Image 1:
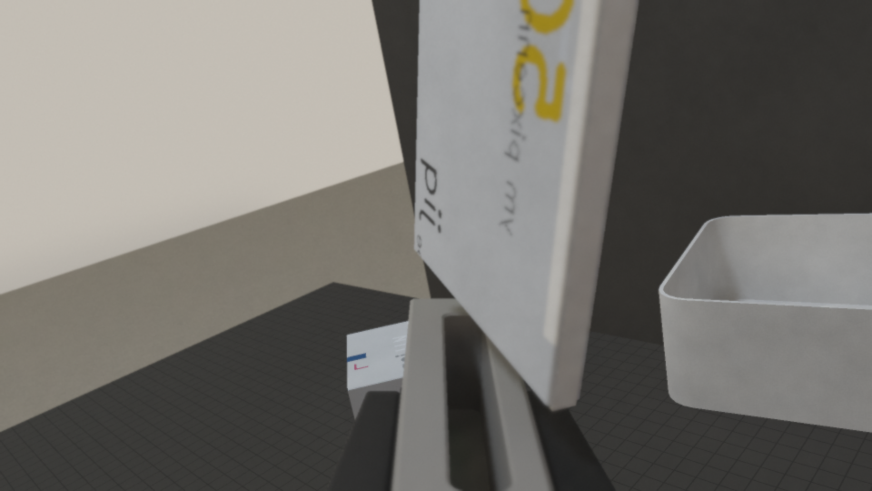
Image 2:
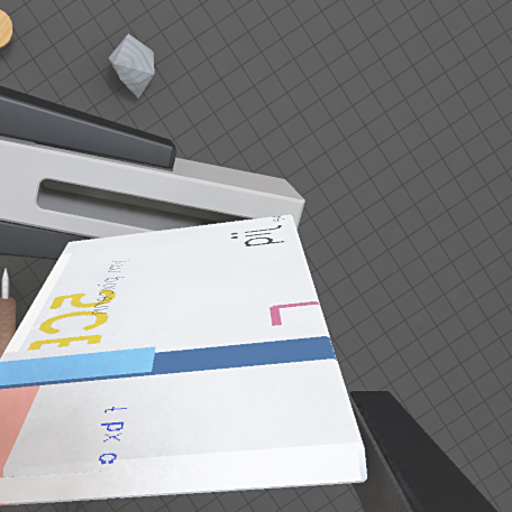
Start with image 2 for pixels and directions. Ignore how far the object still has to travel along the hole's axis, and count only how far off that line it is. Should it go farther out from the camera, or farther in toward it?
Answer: Farther in toward the camera, 5.9 mm.

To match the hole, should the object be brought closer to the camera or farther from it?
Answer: Closer

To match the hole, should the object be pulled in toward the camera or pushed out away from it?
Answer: Pulled in

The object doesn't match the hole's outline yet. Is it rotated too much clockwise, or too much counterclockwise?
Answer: It's rotated too much counterclockwise.

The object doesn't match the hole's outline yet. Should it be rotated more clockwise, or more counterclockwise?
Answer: It should be rotated more clockwise.

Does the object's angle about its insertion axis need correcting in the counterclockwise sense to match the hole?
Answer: No.

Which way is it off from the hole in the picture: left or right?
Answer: Right

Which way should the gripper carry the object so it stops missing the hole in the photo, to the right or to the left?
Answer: It should carry it to the left.

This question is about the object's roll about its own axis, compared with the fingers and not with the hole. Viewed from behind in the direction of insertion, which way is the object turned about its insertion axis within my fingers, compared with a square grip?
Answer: Anticlockwise

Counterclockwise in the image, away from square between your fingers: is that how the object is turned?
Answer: Yes

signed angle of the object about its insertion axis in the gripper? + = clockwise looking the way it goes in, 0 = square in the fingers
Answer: -10°

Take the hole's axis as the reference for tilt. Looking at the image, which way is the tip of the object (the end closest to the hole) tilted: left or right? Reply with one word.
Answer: right
